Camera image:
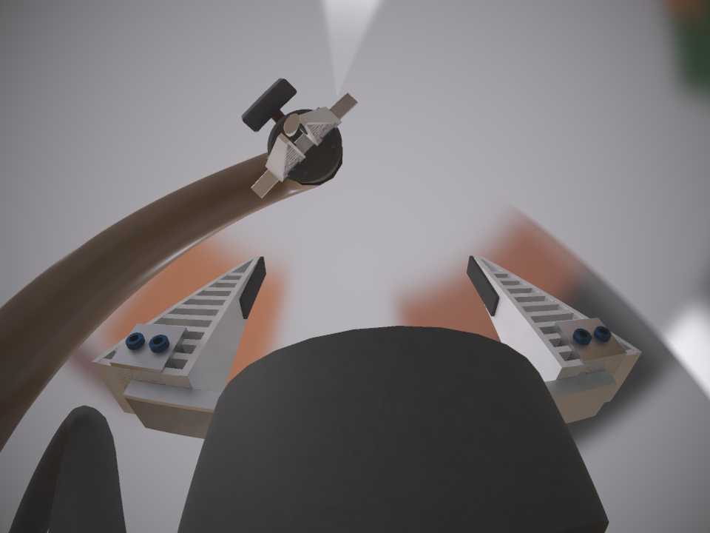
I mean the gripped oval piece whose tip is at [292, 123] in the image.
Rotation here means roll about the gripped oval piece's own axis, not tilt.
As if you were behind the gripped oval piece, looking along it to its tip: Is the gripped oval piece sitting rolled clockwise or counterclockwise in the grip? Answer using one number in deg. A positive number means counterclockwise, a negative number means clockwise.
-16

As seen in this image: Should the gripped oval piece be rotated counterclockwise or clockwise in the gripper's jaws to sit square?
Clockwise

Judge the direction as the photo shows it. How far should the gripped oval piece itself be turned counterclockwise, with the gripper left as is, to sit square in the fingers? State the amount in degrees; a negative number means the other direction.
-16
